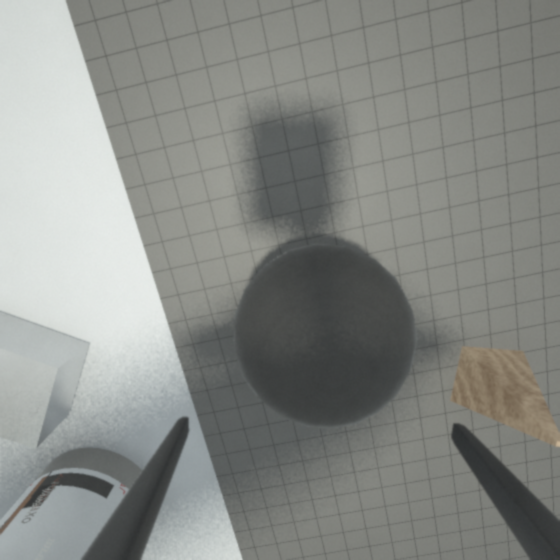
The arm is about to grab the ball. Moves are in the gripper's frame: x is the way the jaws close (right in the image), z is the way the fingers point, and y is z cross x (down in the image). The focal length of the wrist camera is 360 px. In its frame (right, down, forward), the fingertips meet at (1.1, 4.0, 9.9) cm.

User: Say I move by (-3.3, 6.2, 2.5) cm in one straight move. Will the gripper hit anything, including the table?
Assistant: No.
